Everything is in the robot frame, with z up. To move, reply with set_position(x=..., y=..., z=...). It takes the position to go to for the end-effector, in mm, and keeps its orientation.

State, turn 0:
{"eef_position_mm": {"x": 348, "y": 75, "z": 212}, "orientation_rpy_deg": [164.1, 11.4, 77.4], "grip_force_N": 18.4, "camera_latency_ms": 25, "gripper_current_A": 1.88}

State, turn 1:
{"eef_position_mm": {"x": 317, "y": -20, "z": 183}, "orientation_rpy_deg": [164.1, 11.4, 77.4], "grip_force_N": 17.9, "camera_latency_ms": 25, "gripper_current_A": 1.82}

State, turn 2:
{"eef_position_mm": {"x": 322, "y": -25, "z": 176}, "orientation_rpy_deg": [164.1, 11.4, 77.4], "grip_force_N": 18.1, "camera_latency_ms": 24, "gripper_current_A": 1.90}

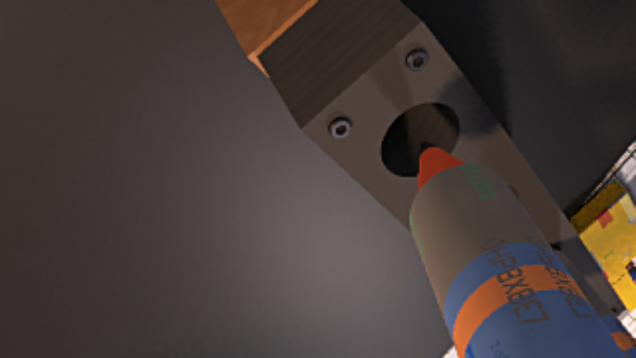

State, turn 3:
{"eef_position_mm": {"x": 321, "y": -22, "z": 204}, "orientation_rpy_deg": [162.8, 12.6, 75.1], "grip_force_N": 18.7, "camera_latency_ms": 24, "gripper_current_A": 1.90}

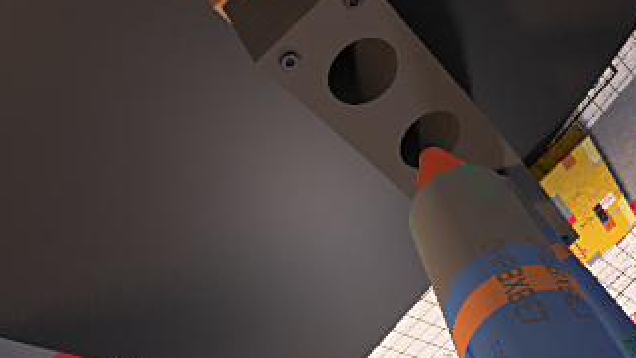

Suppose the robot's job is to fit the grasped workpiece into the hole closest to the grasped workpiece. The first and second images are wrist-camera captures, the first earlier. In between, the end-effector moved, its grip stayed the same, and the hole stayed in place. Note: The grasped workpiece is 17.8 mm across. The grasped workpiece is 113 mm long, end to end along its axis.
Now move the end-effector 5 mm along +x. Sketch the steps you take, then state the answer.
Now at {"x": 321, "y": -22, "z": 204}
Move by {"x": 5, "y": 0, "z": 0}
x: 321 + 5 = 326
y: -22 + 0 = -22
z: 204 + 0 = 204
=> set_position(x=326, y=-22, z=204)
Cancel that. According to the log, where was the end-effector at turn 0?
{"x": 348, "y": 75, "z": 212}
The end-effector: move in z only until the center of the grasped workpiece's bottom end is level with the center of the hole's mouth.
set_position(x=321, y=-22, z=172)
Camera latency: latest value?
24 ms
